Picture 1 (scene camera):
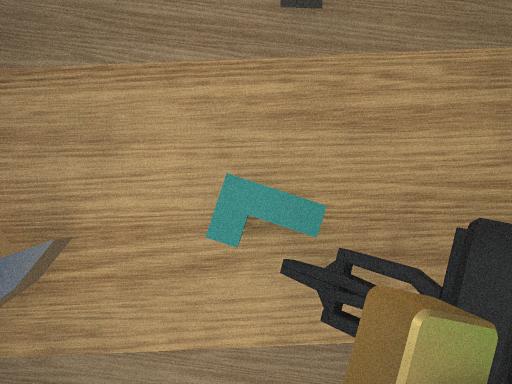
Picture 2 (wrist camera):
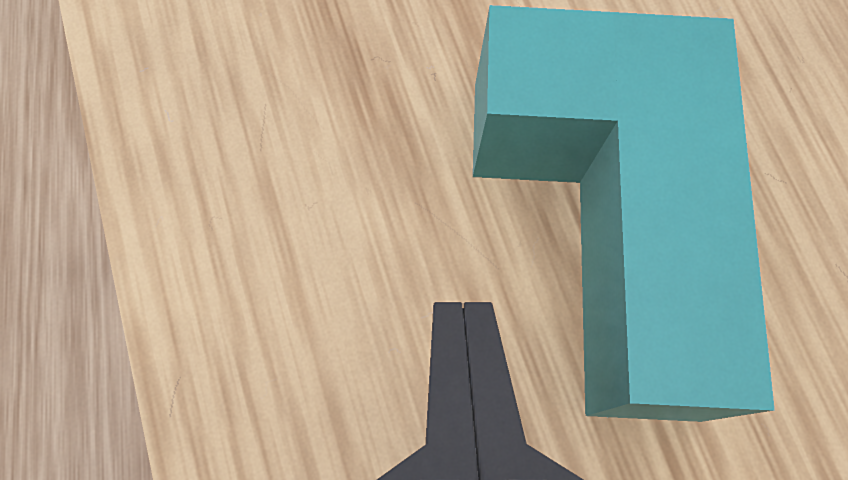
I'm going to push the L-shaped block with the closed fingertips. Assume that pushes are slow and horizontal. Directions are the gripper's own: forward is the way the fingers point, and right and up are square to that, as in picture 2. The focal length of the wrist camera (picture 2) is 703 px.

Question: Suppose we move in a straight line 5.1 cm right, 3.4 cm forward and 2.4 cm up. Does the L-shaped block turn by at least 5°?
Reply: Yes.
